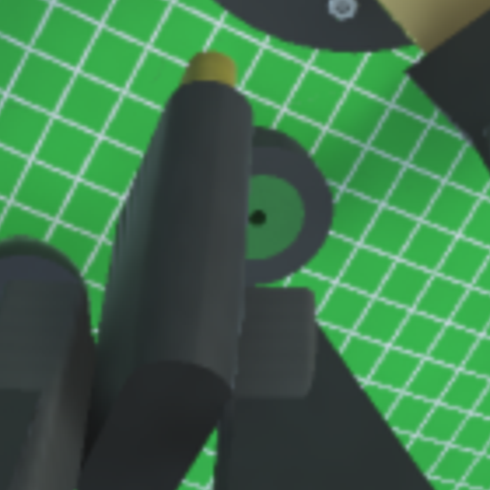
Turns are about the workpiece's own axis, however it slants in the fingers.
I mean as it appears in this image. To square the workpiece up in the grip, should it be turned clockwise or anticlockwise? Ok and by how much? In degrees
Anticlockwise, 22°
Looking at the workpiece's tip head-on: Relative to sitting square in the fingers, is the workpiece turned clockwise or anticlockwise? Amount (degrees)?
Anticlockwise, 22°
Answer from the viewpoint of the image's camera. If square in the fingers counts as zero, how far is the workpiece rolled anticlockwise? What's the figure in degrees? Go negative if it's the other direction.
-22
